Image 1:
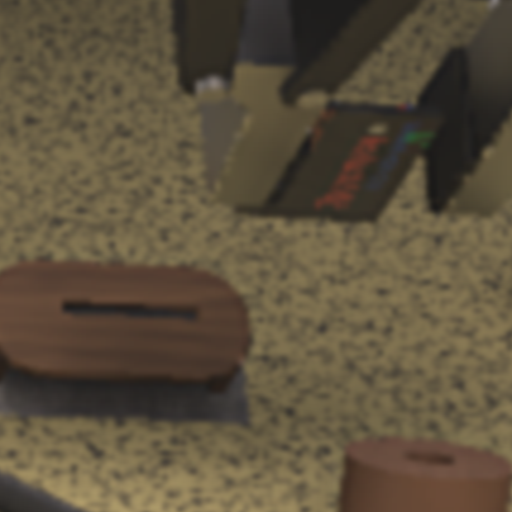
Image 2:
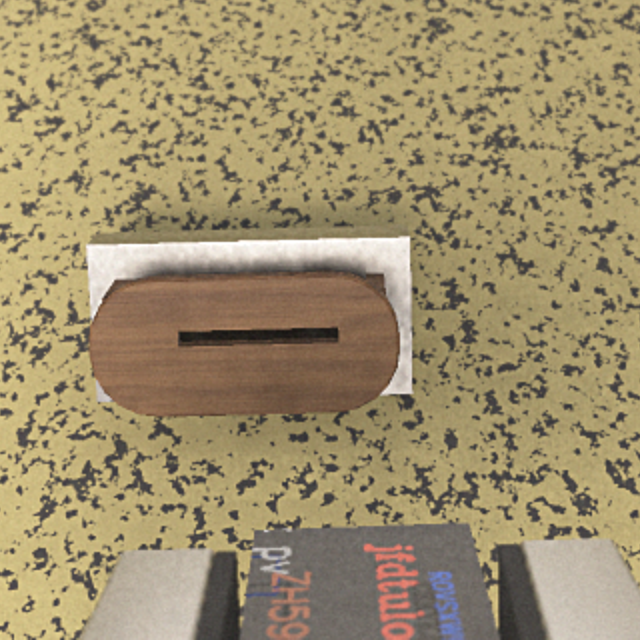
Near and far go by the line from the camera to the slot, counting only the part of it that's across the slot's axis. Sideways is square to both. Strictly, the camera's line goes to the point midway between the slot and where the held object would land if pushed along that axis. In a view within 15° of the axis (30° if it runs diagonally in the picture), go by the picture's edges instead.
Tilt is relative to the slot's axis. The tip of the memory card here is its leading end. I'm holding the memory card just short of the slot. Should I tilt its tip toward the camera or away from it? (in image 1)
Away from the camera.

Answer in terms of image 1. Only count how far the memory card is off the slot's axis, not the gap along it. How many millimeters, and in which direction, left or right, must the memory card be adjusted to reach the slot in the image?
16.5 mm, left

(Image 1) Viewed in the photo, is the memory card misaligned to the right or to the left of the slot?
Right

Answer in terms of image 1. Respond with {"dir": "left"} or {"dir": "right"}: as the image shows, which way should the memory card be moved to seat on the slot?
{"dir": "left"}
